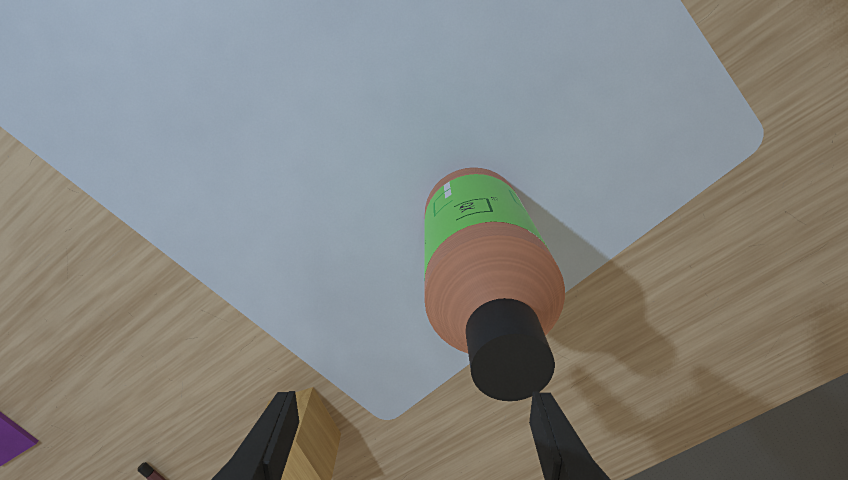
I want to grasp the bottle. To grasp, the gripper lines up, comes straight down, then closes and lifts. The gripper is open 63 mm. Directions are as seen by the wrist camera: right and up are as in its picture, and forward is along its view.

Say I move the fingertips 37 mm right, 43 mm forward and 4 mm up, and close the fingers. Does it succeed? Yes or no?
Yes
